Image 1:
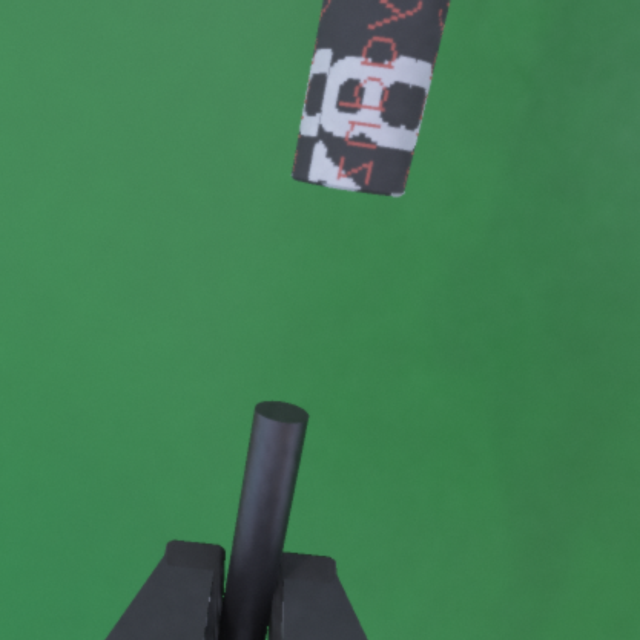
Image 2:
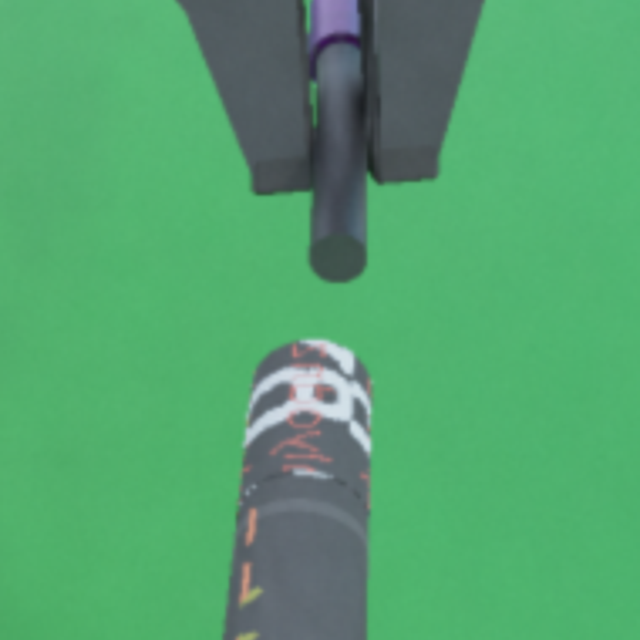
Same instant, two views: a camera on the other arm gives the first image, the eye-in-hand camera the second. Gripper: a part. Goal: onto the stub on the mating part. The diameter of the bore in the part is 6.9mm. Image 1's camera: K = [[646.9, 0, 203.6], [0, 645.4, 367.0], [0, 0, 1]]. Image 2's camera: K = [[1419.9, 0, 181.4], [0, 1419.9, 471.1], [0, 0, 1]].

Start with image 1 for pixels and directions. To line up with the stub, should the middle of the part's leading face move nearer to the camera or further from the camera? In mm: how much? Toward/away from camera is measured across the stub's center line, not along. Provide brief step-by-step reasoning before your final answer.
Image 1: leading end at [346, 187], stub at [281, 411]
Image 2: leading end at [311, 386], stub at [338, 258]
Let g be the gap along the axis, d the offset away from image 1's camera, and s the offset to the right in image 1
s ≈ 2.4 mm
In image 1 it looks 23.1 mm out along the axis: 0.93 g + 0.38 d - 0.01 s = 23.1
In image 2 it looks 11.8 mm out along the axis: 0.54 g + 0.84 d - 0.02 s = 11.8
Solving: g = 25.9 mm, d = -2.5 mm
So: Further, 2.5 mm

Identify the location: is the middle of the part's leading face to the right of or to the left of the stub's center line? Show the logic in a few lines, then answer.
Leading end at [346, 187], stub at [281, 411]
Gap along the axis ≈ 26.1 mm
Pushed straight on, it lands at [300, 424]
Its miss has a component of 21.0 px to the right
Scale that way ≈ 8.79 px/mm
Offset = 21.0 / 8.79 = 2.4 mm
So: Right
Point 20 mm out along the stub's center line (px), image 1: [312, 241]
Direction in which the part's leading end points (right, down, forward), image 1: [-0.14, 0.93, 0.34]
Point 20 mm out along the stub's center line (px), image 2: [336, 371]
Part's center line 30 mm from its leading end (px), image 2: [295, 621]
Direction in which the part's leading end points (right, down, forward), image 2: [0.11, -0.66, 0.75]
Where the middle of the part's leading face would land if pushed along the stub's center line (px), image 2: [316, 236]

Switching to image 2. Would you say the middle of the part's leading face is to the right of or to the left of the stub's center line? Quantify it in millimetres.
Left, 2.3 mm

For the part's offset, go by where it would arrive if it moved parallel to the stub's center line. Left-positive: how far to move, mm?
-2.3 mm
